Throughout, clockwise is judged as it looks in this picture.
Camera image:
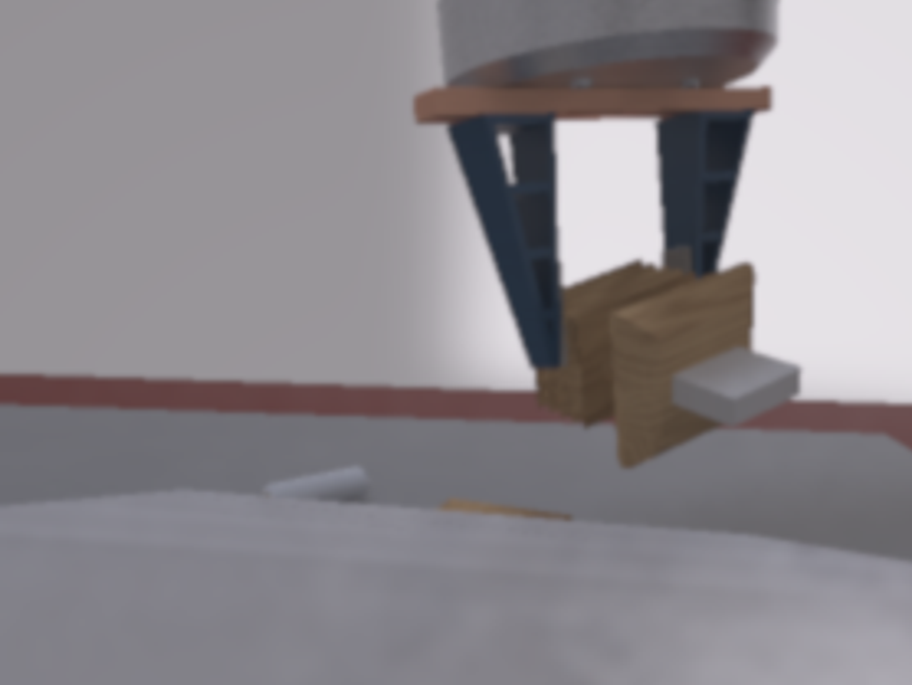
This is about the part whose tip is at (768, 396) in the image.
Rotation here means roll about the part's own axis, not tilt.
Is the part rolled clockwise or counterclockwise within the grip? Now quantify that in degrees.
counterclockwise, 11 degrees
